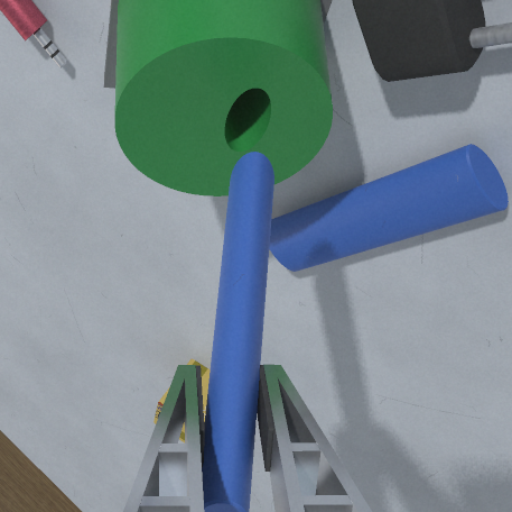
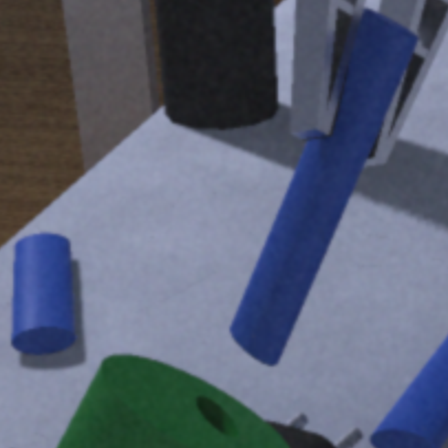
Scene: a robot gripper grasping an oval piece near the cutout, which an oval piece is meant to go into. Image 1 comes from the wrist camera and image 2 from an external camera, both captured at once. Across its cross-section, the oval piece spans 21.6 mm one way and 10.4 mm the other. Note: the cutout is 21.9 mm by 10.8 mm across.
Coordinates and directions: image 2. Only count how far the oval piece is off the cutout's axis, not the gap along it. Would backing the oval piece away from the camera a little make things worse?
Yes
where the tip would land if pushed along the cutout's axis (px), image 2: x=215, y=414
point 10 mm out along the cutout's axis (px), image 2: x=235, y=383
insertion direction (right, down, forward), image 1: [-0.01, -0.90, 0.44]
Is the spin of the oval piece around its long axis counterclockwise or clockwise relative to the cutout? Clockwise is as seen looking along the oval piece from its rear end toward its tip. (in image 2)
counterclockwise
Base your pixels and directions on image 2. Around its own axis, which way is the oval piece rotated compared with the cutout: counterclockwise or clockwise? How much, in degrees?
counterclockwise, 8°
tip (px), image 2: x=252, y=347
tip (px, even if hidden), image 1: x=252, y=182
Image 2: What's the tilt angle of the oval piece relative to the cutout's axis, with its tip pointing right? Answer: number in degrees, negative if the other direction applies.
6
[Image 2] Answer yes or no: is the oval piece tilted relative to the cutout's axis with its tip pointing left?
no
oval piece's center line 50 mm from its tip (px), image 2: x=331, y=162
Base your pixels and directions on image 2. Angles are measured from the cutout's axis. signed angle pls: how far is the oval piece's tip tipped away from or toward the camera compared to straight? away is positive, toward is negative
+3°
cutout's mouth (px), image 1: x=247, y=121
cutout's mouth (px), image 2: x=216, y=416
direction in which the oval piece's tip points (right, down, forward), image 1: [0.11, -0.89, 0.45]
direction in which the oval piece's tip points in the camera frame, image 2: [-0.41, 0.84, 0.36]
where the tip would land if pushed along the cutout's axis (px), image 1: x=248, y=117
